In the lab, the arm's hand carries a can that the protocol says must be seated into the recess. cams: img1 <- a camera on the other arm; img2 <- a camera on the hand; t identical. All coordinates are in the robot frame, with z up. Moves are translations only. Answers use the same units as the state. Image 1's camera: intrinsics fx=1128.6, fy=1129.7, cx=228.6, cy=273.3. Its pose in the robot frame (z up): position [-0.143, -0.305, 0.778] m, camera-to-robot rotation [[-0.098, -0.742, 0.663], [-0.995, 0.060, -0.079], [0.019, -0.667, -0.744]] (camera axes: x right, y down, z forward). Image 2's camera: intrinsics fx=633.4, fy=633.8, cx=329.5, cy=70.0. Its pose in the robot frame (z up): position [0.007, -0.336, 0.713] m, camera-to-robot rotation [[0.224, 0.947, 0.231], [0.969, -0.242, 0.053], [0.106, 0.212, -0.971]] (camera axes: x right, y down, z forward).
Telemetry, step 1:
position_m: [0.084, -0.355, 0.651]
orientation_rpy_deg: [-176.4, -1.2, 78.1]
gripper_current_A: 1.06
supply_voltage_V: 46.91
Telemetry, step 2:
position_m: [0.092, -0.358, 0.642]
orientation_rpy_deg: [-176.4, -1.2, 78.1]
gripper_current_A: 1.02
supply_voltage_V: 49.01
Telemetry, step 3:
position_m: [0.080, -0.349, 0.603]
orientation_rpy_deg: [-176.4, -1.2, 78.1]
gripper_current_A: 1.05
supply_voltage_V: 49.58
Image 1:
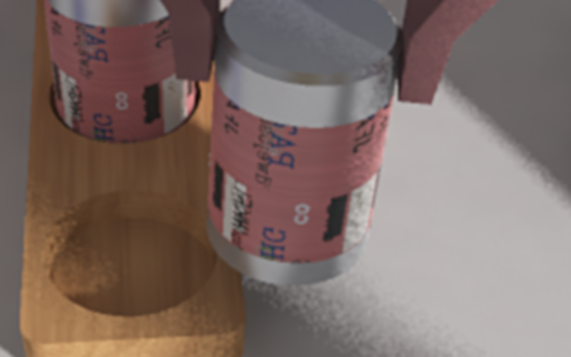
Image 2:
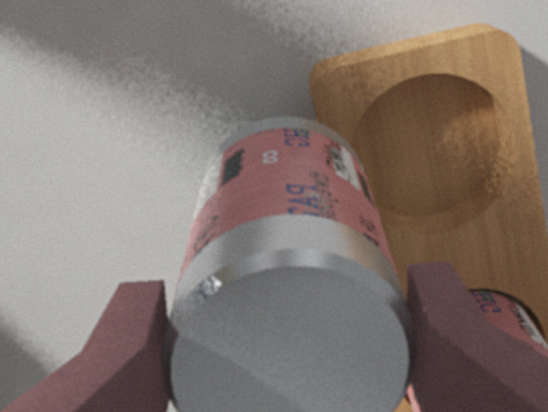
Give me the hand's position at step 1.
[0.084, -0.355, 0.651]

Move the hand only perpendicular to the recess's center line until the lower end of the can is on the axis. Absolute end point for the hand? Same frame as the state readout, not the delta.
[0.084, -0.304, 0.603]

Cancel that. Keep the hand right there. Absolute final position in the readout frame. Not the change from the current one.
[0.080, -0.349, 0.603]
